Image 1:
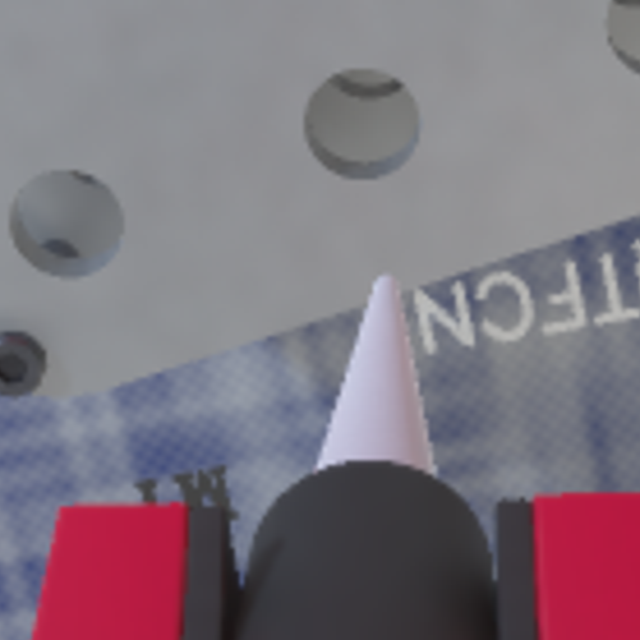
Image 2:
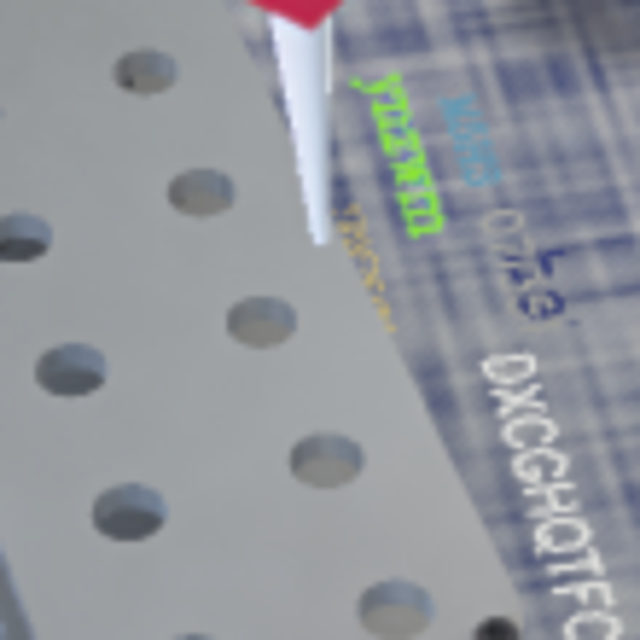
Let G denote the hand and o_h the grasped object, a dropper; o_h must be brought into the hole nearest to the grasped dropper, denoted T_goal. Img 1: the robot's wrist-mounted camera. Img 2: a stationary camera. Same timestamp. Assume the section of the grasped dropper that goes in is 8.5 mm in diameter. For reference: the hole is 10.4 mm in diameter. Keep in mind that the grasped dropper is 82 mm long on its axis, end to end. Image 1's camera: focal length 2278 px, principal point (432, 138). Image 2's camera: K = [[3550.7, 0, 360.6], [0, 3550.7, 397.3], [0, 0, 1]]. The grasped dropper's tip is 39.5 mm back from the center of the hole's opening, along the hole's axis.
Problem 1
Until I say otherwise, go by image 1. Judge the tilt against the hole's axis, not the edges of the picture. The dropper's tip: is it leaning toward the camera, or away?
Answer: away
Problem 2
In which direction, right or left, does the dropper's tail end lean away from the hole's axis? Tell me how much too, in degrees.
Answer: 0°
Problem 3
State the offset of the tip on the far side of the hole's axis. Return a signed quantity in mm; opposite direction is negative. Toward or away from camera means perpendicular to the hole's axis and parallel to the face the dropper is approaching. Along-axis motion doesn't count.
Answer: -0.4
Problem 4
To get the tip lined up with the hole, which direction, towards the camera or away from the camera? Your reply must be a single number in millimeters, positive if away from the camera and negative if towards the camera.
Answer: 0.4
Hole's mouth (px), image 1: (362, 124)
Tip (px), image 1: (386, 285)
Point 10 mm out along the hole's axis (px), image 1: (358, 160)
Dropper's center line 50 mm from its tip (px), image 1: (368, 601)
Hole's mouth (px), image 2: (326, 460)
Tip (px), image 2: (320, 240)
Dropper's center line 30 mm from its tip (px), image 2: (305, 67)
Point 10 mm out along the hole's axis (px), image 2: (325, 410)
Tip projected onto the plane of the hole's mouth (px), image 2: (324, 445)
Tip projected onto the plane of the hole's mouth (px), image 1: (393, 122)
